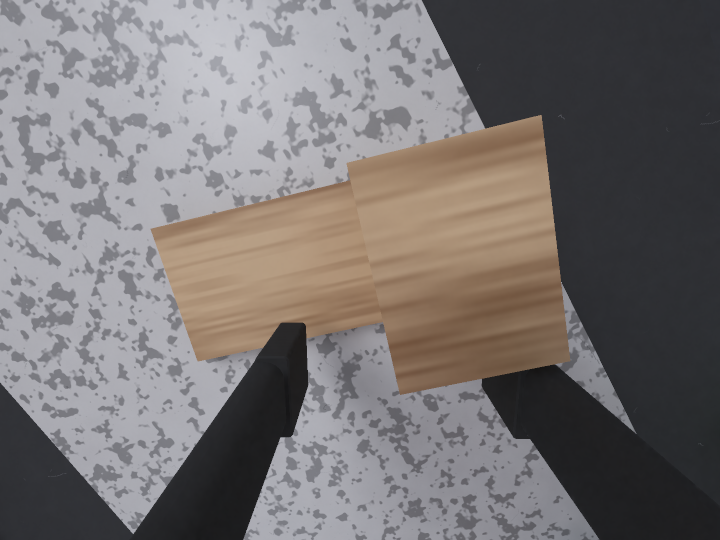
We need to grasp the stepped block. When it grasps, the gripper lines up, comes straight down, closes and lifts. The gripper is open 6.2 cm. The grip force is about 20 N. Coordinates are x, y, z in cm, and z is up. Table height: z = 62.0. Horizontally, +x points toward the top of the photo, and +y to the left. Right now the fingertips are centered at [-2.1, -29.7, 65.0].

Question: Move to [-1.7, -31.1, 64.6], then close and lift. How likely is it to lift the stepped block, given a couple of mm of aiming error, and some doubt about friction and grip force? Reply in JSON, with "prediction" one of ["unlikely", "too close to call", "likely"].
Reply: {"prediction": "too close to call"}
